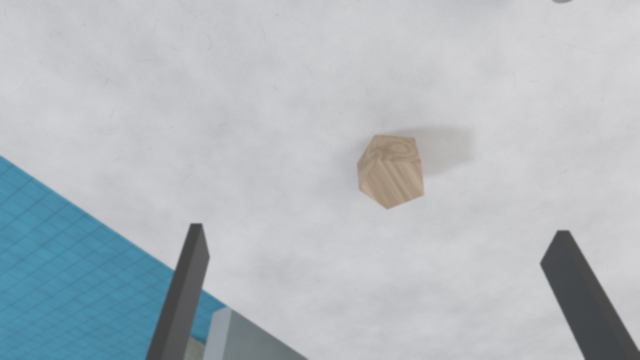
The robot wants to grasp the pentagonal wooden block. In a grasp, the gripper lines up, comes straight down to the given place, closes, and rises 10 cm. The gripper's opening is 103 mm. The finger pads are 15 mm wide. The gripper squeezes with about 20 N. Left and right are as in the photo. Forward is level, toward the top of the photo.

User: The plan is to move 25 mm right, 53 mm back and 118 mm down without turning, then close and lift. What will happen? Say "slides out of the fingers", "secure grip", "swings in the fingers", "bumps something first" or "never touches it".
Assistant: secure grip

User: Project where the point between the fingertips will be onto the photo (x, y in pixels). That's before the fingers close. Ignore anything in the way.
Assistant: (393, 151)

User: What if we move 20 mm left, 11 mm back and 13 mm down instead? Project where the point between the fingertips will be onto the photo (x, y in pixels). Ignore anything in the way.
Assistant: (311, 234)

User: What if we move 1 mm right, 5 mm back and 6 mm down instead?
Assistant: (377, 239)

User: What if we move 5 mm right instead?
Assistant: (392, 242)
